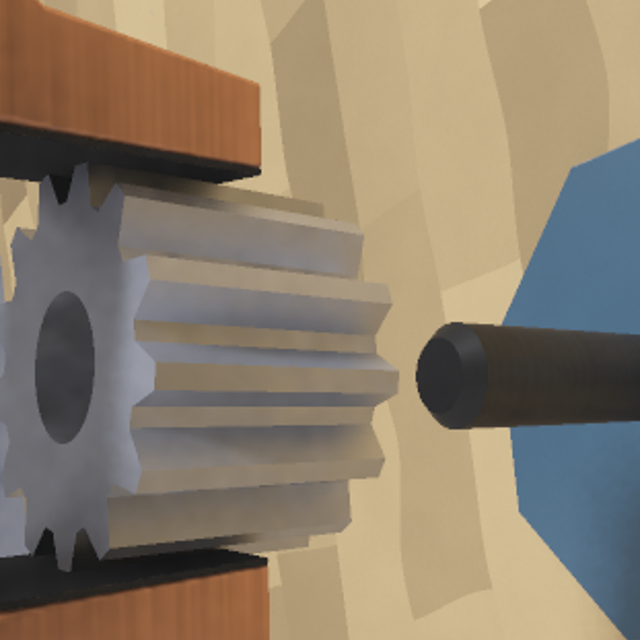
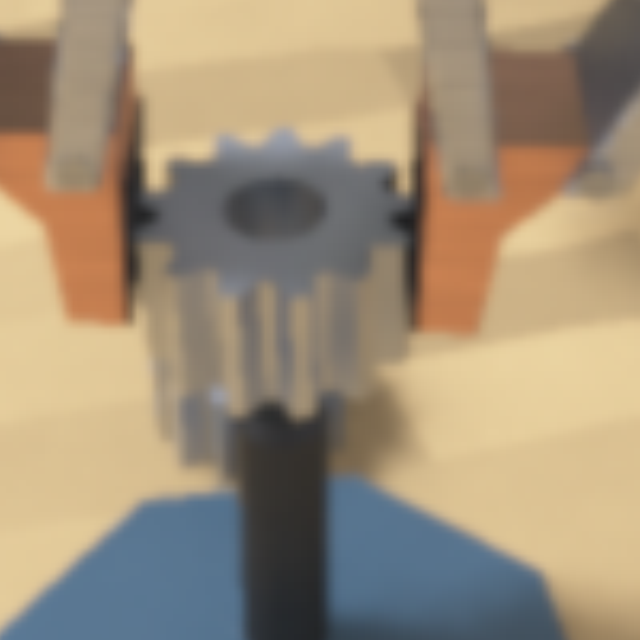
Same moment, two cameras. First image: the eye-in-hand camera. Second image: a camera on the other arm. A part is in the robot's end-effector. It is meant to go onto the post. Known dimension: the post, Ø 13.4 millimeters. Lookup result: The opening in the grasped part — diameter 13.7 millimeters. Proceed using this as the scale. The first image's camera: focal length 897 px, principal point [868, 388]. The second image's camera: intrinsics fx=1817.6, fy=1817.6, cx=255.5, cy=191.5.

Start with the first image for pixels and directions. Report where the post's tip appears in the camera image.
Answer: [438, 375]

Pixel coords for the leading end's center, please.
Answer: [299, 374]

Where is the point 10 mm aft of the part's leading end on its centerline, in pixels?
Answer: [192, 371]

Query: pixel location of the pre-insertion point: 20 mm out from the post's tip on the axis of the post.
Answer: [260, 373]

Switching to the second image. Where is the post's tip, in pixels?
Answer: [281, 404]

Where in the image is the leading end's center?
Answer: [280, 324]

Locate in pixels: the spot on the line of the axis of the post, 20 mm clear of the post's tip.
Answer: [279, 295]

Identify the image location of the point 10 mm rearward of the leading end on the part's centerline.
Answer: [277, 267]

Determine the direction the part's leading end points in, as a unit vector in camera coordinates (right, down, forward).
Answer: [0.04, 0.80, 0.60]

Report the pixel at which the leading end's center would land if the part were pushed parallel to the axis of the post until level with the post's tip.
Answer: [281, 409]

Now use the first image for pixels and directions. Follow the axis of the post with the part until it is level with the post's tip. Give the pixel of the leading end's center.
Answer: [433, 375]

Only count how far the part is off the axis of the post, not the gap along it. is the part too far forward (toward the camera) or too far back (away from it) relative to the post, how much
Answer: too far back, 1.0 mm

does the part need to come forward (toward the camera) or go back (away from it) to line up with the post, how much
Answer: forward, 1.0 mm

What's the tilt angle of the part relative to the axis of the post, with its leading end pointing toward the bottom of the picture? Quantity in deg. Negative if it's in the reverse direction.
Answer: 1

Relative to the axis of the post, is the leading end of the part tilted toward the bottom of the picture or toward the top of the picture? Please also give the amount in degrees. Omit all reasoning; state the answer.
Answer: 1° down

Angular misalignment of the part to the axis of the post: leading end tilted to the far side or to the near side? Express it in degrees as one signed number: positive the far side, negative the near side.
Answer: 0
